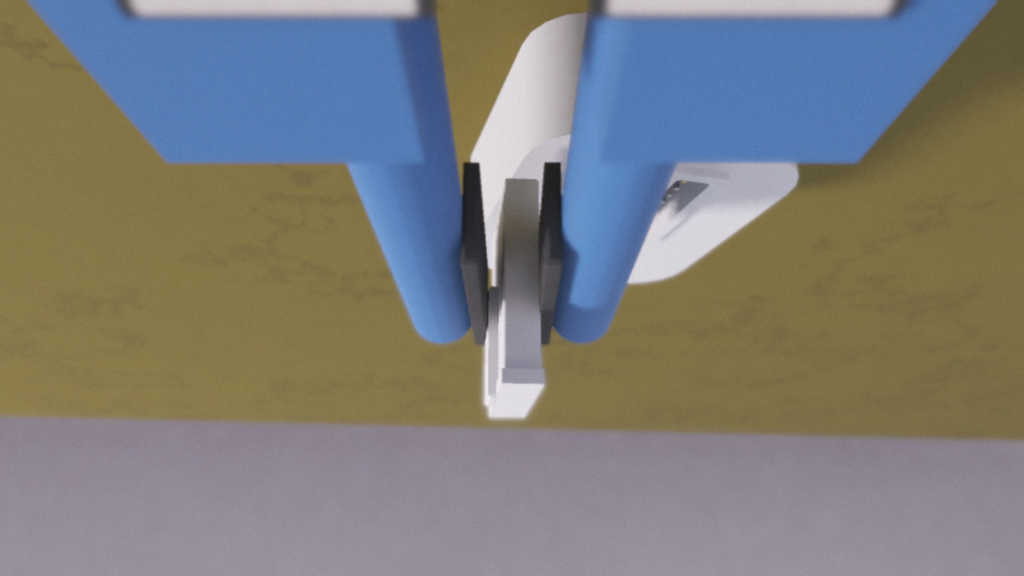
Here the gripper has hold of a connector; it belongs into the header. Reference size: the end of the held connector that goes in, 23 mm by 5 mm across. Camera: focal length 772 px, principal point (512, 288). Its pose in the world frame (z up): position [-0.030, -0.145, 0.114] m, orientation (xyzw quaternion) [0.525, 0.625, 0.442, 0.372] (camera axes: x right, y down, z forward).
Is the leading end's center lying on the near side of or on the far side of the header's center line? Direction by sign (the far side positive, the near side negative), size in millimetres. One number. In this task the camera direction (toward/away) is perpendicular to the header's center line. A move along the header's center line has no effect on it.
-9.3
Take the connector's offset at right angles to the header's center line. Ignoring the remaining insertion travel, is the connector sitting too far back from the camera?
No.
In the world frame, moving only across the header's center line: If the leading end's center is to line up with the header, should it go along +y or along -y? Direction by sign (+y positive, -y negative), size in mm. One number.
+24.7
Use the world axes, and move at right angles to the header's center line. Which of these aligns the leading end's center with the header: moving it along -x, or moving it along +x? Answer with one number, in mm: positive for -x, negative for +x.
-2.5
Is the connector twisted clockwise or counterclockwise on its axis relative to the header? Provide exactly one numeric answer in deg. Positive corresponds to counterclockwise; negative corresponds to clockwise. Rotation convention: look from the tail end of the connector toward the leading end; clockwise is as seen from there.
+10
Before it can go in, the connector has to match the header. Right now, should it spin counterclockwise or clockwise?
clockwise
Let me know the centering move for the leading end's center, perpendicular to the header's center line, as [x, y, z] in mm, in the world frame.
[2.5, 24.7, 0.0]
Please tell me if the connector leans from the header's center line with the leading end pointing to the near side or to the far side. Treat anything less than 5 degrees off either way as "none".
none
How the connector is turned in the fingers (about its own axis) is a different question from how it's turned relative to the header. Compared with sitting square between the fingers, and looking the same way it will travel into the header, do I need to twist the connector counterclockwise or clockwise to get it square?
counterclockwise
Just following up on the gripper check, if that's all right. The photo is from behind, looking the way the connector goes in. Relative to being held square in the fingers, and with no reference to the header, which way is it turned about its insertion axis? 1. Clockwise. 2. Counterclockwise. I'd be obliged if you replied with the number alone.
1
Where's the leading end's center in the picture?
(513, 212)
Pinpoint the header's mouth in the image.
(659, 213)
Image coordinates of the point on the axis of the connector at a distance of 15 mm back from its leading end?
(514, 304)
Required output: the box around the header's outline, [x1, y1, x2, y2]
[615, 179, 711, 242]
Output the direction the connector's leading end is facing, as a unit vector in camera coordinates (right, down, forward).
[0.00, -0.94, 0.33]
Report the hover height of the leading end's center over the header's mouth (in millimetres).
2.8
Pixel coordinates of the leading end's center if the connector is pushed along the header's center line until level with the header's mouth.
(513, 195)
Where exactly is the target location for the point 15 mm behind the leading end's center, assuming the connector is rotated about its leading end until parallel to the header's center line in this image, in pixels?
(514, 304)
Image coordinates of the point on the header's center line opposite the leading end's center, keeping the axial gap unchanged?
(660, 229)
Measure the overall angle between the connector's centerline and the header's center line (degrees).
0
